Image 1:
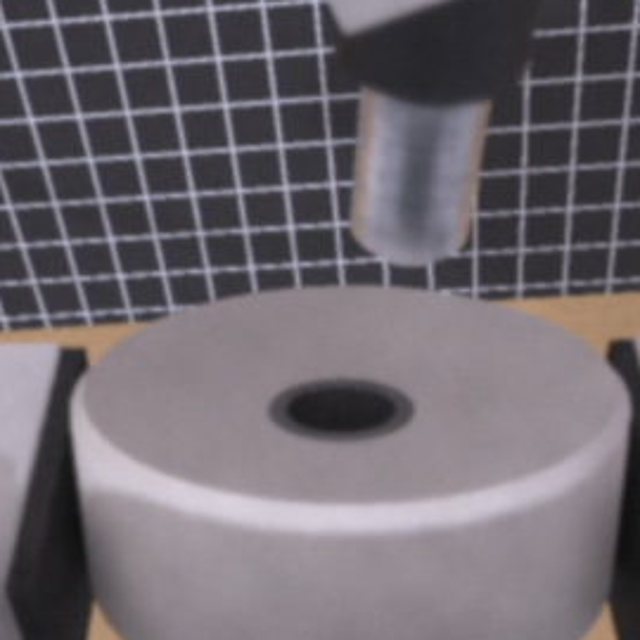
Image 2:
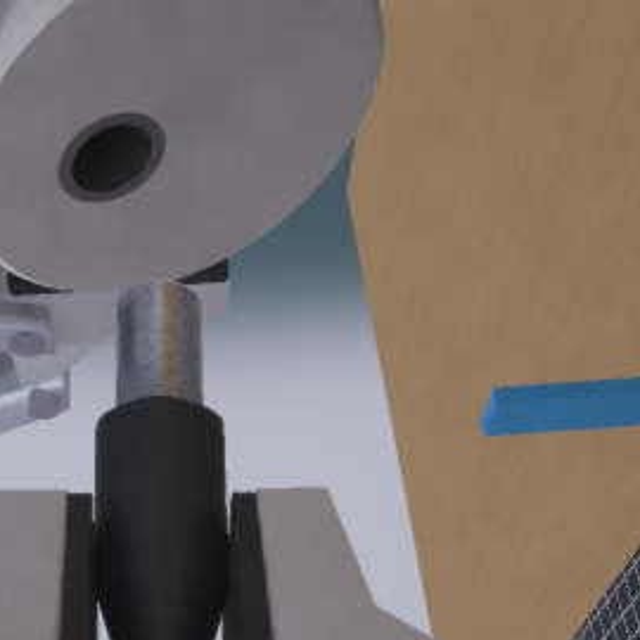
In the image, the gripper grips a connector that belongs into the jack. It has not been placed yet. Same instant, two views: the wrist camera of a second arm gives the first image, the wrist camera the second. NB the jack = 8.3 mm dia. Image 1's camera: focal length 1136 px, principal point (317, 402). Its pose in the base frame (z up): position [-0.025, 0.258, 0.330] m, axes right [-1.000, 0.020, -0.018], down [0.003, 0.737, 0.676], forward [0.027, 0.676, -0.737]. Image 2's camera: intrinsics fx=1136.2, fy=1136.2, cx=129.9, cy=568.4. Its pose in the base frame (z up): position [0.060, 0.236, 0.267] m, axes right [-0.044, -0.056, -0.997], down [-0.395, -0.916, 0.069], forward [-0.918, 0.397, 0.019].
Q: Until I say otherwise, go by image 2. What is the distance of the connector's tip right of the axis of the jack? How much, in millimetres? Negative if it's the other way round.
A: -1.6

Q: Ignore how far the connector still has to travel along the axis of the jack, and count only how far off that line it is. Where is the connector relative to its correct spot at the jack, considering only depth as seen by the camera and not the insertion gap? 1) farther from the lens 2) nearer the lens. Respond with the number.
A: 1

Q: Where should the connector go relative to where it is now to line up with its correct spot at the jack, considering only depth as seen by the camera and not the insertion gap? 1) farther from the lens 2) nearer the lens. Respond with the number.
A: 2

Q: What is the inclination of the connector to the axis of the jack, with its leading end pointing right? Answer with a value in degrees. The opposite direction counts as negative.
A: 21

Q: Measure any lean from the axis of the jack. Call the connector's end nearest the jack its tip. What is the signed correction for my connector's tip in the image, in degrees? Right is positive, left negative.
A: -21°
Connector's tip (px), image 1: (407, 240)
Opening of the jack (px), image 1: (341, 408)
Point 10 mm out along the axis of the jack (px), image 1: (340, 280)
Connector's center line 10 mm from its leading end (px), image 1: (423, 112)
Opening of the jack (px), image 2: (111, 159)
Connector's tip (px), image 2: (158, 295)
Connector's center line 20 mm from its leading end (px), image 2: (160, 489)
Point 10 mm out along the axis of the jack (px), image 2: (149, 237)
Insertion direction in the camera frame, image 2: [-0.35, -0.85, 0.38]
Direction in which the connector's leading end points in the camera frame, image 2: [0.00, -0.94, 0.33]
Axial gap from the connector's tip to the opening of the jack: 13.1 mm
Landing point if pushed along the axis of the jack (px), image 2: (110, 194)
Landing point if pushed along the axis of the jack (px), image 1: (403, 411)

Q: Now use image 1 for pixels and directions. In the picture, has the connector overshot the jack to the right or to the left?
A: It has overshot to the right.

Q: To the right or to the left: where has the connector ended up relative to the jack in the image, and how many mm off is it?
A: To the right, 4.6 mm
